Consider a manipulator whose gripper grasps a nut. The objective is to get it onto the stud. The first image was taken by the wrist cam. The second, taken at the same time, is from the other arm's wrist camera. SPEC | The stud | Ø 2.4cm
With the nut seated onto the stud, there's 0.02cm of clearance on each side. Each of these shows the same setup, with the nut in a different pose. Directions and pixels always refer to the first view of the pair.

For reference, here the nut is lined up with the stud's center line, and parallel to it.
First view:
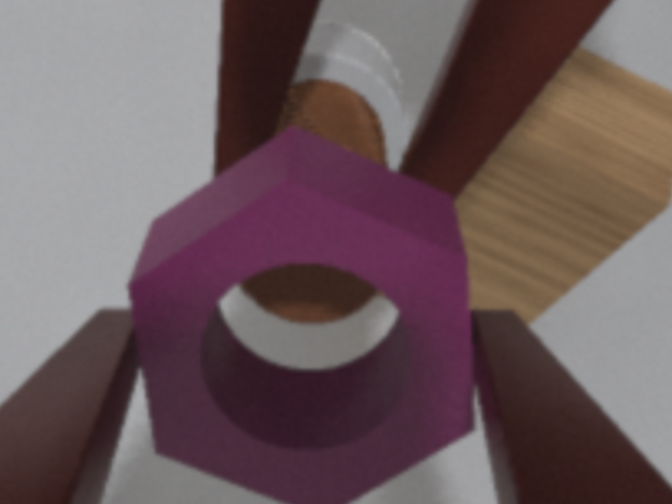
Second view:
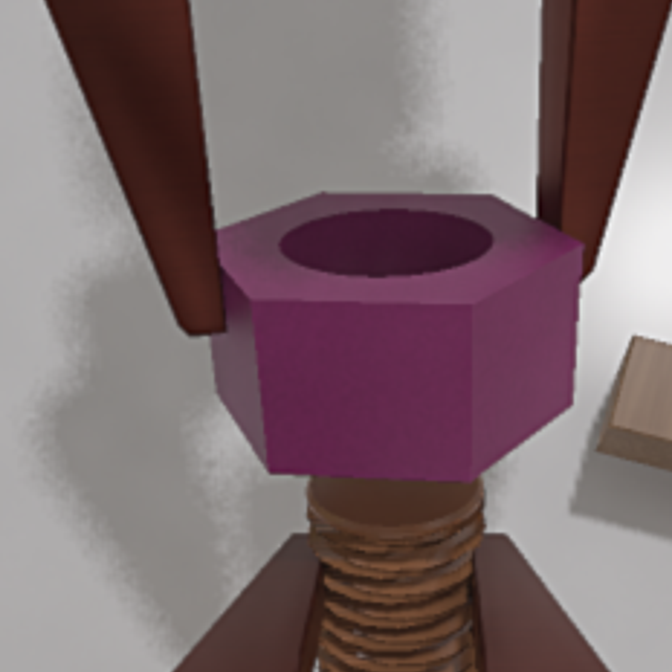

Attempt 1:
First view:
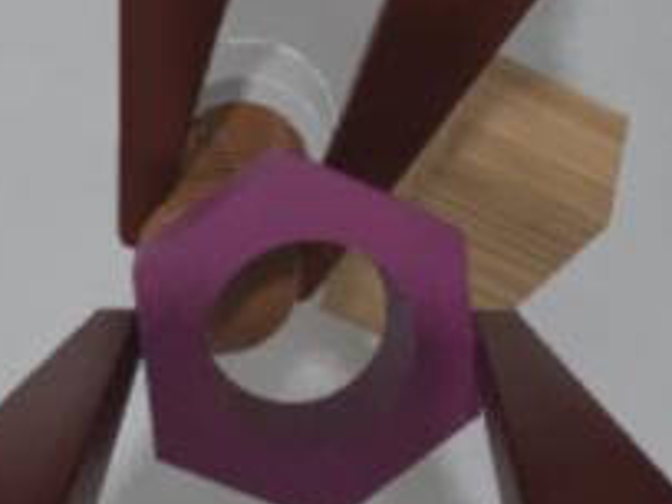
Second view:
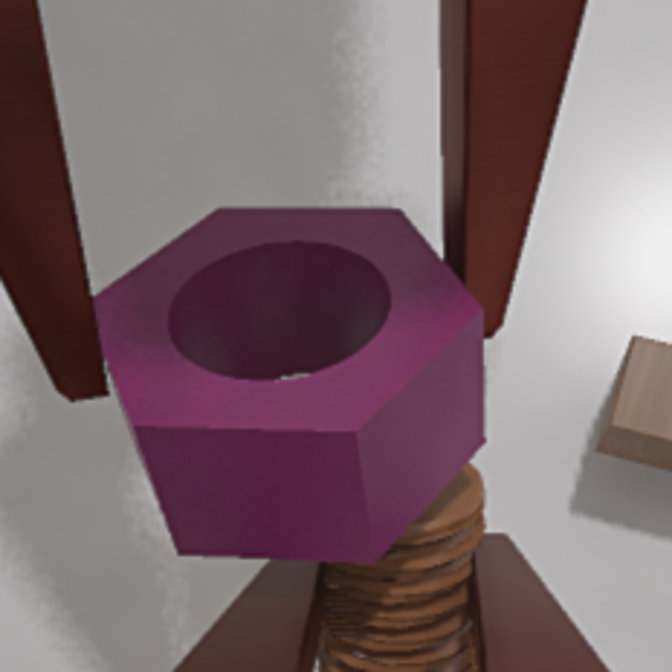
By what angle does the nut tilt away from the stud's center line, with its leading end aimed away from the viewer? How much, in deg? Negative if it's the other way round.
16

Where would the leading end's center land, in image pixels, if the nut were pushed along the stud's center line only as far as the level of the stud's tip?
x=296, y=286

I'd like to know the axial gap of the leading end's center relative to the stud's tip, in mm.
7.9

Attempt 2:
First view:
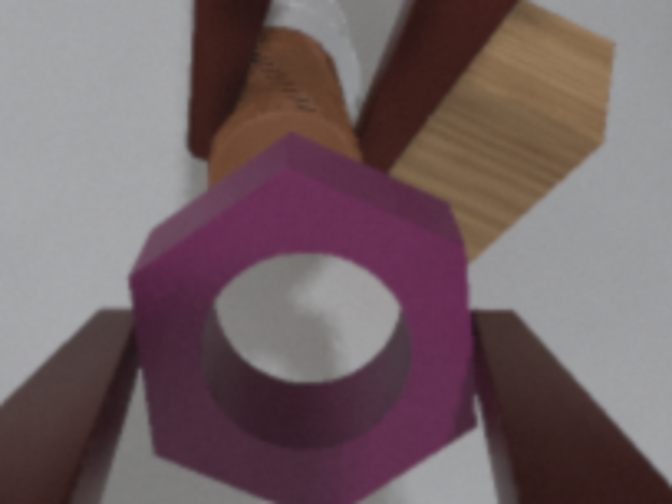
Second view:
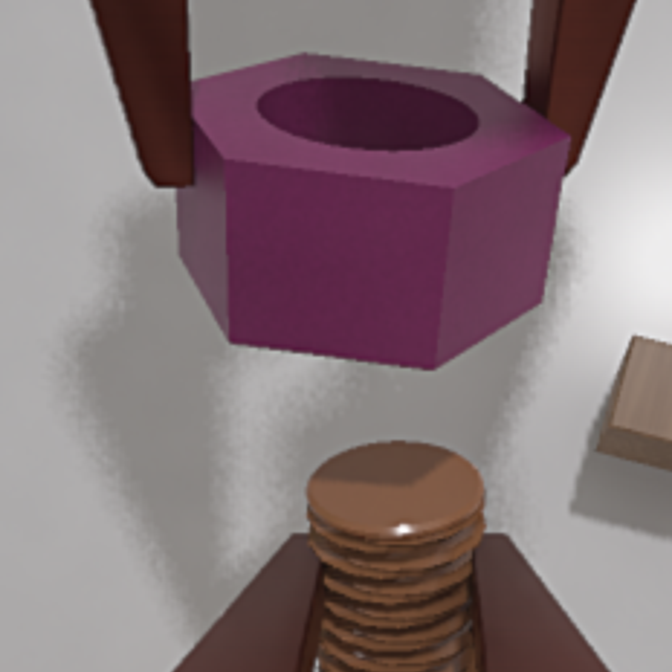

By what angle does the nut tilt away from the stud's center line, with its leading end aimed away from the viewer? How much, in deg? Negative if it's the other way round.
8

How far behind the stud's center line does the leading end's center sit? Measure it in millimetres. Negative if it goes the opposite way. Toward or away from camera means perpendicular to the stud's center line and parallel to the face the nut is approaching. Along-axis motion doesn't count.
5.9

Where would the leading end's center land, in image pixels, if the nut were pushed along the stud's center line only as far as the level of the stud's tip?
x=299, y=221

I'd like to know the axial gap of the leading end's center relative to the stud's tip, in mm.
25.2

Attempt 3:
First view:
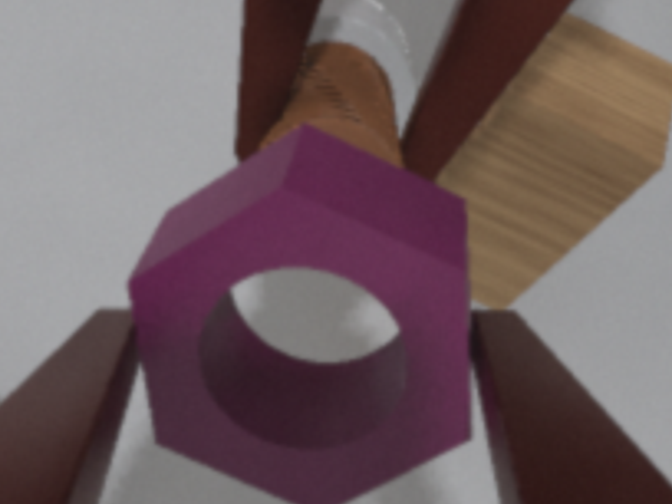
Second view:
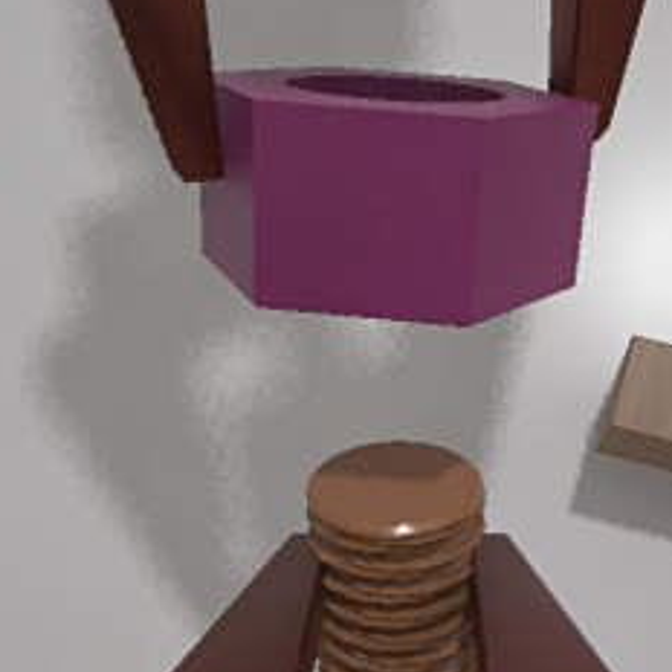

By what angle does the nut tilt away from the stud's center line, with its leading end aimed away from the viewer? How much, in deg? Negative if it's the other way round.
-3

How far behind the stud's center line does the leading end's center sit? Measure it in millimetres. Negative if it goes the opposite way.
2.3

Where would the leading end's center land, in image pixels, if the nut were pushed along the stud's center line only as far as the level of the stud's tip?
x=324, y=207

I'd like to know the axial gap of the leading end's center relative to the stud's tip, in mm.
27.2

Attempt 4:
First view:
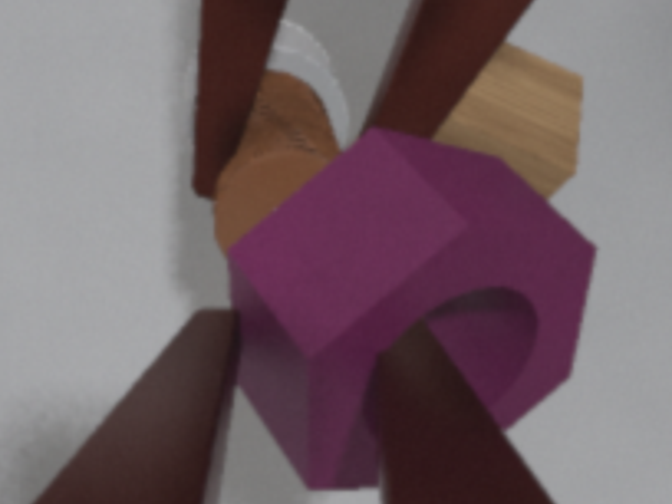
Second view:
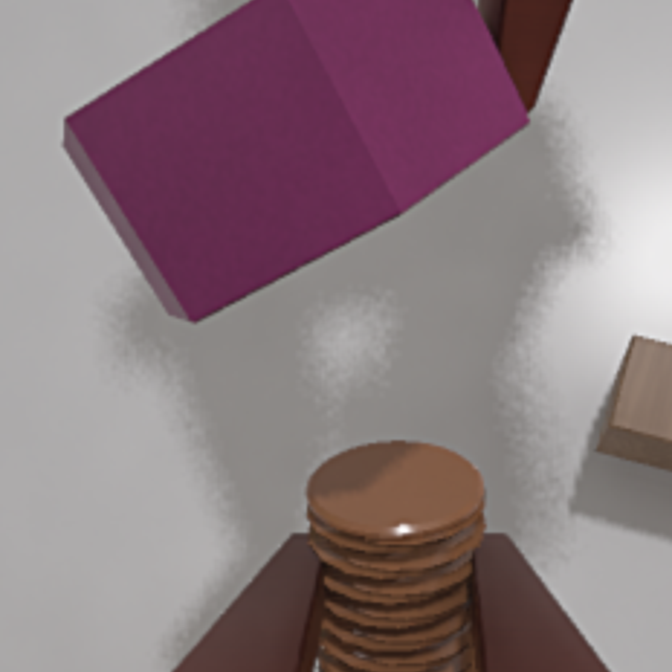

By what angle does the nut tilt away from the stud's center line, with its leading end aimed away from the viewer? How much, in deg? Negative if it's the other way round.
-23

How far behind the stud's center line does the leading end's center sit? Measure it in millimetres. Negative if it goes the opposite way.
-5.7

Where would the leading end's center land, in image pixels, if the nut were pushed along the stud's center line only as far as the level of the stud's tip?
x=334, y=173

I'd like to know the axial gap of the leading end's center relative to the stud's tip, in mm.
36.4

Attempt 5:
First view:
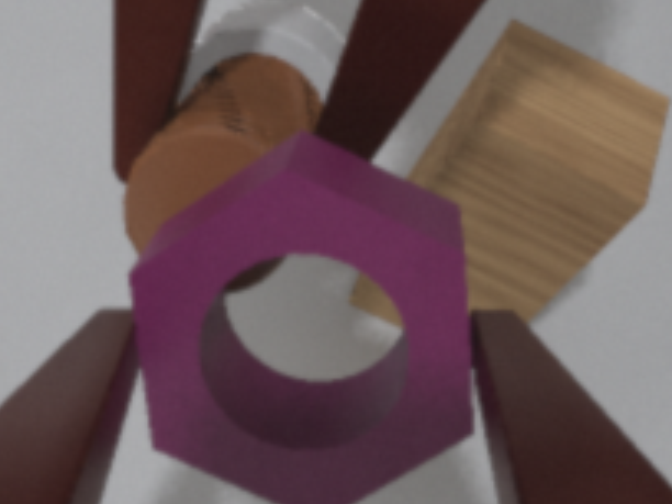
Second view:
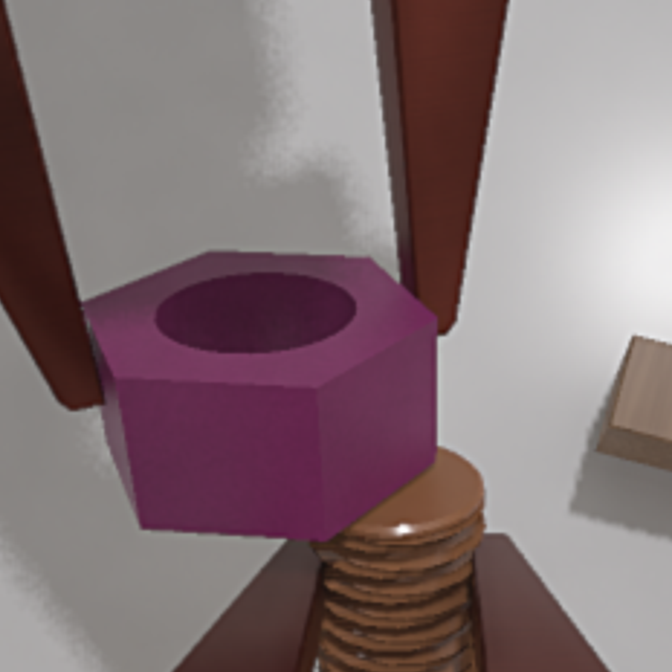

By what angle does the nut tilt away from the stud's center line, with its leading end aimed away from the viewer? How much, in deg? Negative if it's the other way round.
2

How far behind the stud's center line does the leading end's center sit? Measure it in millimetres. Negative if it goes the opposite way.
5.3

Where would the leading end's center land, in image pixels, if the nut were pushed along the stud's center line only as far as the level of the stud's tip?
x=317, y=290

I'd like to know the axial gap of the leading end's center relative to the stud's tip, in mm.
1.5
